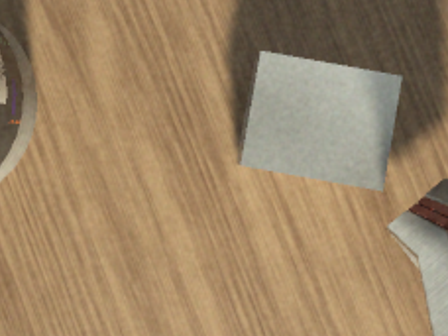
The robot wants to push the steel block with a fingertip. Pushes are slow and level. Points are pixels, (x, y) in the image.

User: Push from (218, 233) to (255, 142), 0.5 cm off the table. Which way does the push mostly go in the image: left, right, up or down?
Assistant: up

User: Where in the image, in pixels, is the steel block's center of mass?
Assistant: (314, 122)

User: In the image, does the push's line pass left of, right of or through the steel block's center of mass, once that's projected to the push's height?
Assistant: Left of it

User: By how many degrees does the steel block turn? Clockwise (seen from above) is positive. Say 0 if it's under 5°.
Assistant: 35
